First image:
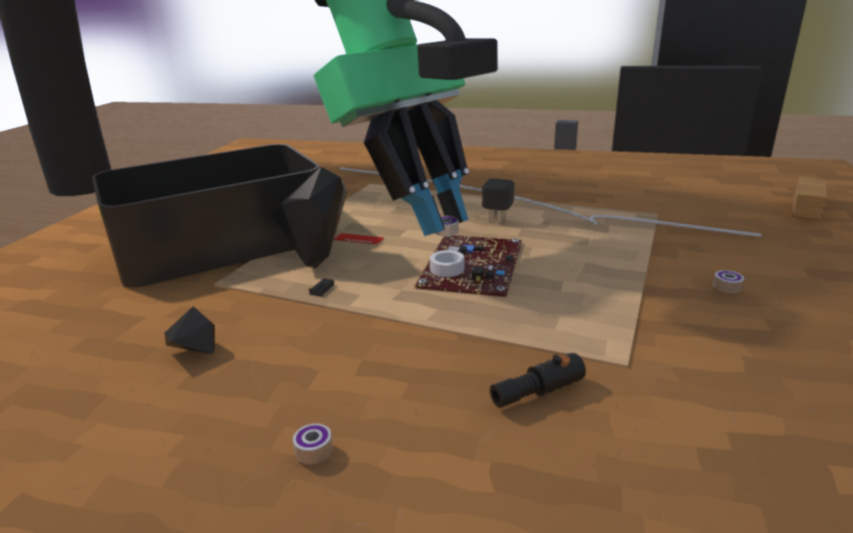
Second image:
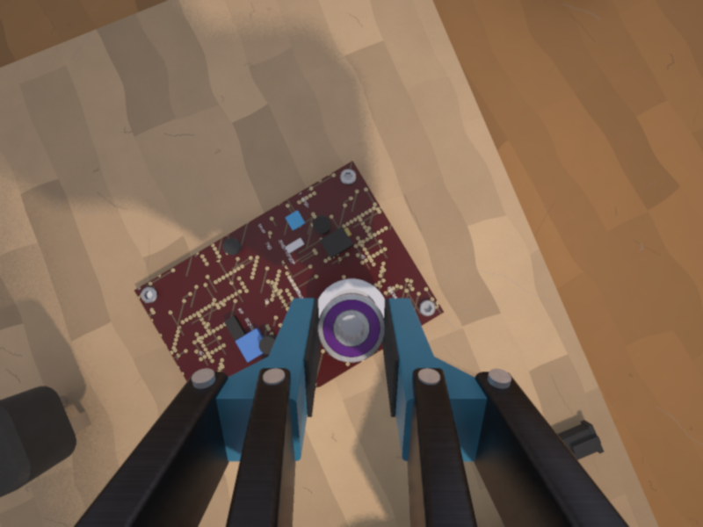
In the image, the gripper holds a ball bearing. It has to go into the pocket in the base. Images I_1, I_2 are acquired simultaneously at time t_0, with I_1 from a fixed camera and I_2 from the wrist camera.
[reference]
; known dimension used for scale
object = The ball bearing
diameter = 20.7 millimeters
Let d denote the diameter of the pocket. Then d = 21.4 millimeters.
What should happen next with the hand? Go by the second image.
It's lined up and straight, so slide it straight in.
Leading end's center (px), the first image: (446, 231)
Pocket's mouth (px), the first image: (446, 257)
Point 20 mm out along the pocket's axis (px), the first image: (446, 236)
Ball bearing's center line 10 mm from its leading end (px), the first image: (446, 220)
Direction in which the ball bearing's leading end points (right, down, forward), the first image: [0.04, 0.90, 0.44]
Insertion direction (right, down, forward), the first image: [0.03, 0.90, 0.44]
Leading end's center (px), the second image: (351, 324)
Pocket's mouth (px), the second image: (351, 316)
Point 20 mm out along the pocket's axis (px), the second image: (351, 322)
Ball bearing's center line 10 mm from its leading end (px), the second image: (351, 328)
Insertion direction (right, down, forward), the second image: [0.00, 0.03, 1.00]
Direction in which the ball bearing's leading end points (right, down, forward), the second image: [0.00, 0.03, 1.00]
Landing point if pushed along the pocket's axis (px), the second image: (351, 316)
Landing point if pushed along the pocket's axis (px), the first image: (446, 257)
